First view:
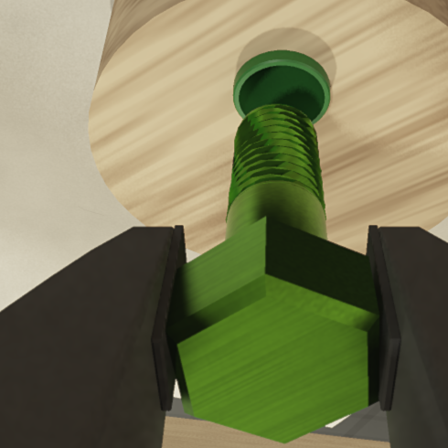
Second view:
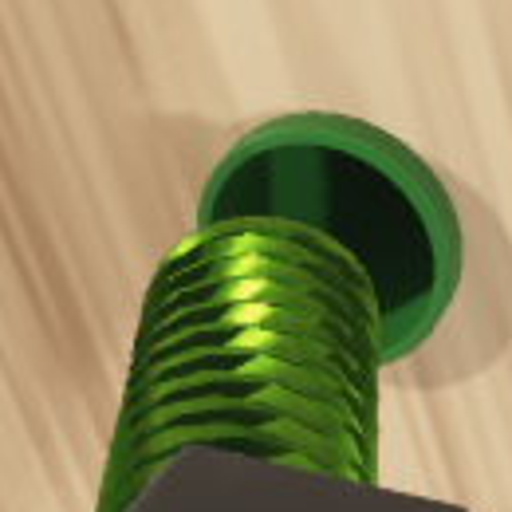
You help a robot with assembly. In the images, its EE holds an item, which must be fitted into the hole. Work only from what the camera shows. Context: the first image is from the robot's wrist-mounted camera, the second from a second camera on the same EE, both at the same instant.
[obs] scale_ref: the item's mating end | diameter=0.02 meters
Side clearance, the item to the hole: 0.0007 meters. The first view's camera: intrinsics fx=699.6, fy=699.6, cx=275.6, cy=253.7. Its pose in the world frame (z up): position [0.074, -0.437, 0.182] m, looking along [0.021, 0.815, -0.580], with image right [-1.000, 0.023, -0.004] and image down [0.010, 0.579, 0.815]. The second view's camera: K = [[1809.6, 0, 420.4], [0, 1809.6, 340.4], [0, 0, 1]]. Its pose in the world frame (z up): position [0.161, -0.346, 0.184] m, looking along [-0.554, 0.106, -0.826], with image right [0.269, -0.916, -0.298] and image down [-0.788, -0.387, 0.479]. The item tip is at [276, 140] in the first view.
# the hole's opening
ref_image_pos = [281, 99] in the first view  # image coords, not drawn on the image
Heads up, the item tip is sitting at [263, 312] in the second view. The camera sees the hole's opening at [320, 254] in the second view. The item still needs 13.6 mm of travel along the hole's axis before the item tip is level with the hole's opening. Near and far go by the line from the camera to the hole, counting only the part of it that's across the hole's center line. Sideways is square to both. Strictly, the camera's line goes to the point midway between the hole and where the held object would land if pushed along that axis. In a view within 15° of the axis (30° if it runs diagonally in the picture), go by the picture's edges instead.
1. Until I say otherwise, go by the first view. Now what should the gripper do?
Swing the item's tail end 18.1° further from the camera, pivoting on its tip. Shift the item 1 mm to the right. Then guide it straight in.
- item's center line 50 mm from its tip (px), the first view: [276, 269]
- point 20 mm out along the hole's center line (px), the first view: [281, 159]
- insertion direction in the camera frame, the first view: [0.00, -0.81, 0.58]
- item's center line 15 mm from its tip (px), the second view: [248, 426]
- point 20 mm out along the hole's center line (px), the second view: [233, 365]
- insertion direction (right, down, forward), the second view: [0.30, -0.48, 0.83]
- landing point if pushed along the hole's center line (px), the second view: [319, 241]
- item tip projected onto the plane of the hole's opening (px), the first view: [276, 100]
